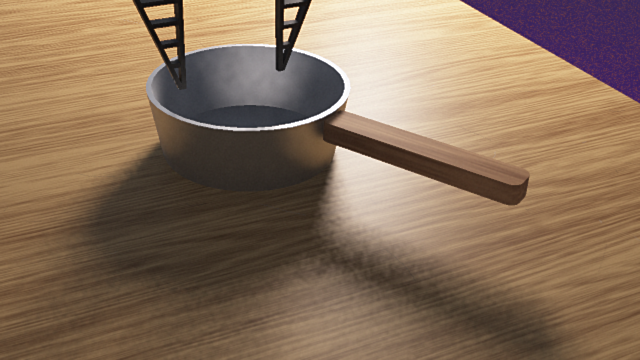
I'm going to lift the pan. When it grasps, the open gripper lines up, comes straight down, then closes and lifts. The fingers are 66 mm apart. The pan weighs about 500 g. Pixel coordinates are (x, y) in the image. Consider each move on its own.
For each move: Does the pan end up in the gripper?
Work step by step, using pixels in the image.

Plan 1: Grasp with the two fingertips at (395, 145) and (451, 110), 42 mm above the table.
Way in: a finger hits the pan at (388, 142).
Answer: No.

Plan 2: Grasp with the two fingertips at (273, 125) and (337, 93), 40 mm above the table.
Way in: a finger hits the pan at (344, 80).
Answer: No.
